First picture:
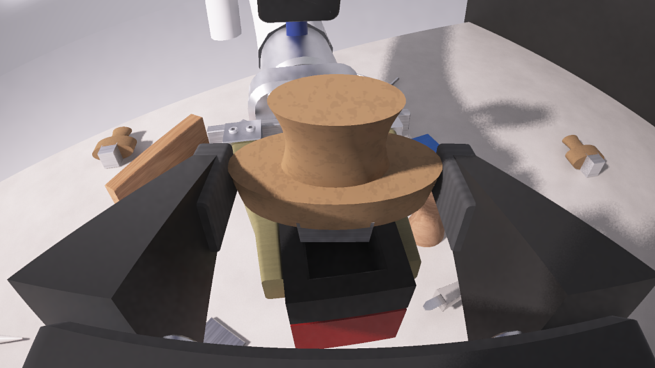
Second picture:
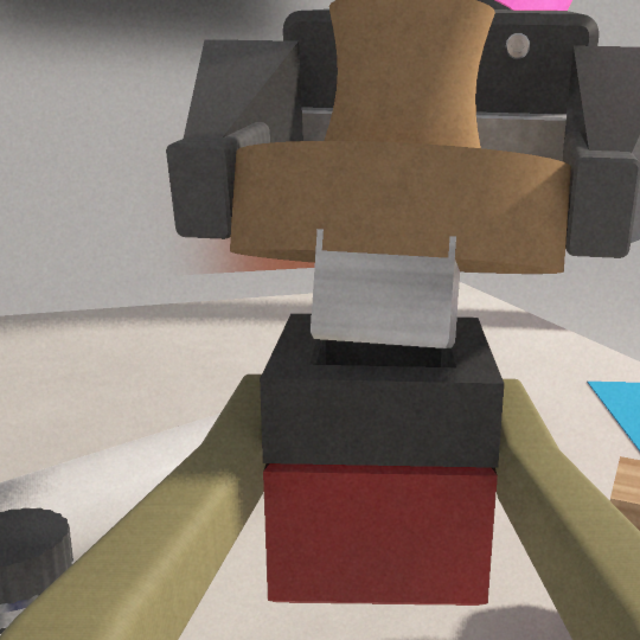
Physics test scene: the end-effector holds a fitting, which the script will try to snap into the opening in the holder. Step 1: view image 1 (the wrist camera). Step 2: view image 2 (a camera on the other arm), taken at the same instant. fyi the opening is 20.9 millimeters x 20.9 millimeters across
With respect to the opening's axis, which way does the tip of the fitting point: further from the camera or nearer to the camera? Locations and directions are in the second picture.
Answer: Nearer
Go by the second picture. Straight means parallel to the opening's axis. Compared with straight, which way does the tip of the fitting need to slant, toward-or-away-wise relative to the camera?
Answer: Away from the camera
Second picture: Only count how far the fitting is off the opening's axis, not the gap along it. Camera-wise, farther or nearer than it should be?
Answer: Nearer
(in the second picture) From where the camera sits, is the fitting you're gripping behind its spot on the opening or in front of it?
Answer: In front
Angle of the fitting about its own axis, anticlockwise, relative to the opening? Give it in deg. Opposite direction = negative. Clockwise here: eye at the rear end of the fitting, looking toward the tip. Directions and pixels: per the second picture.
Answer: -8
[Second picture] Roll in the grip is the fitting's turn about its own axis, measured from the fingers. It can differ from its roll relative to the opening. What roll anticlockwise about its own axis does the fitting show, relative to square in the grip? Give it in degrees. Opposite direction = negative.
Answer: 0
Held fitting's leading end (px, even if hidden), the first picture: (334, 212)
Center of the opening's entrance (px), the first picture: (341, 242)
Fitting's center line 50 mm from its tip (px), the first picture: (336, 100)
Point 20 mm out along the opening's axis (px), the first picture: (343, 194)
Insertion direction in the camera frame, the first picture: [0.00, 0.72, 0.70]
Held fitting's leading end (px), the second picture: (387, 343)
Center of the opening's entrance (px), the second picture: (383, 343)
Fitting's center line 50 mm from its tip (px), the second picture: (410, 14)
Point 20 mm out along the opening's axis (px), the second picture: (386, 222)
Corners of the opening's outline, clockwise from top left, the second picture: (325, 324), (442, 327), (451, 366), (314, 363)
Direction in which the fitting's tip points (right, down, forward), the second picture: [-0.07, 1.00, 0.02]
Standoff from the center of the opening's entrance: 0.0030 m
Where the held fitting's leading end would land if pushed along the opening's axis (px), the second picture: (387, 362)
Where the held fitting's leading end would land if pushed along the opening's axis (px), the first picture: (334, 218)
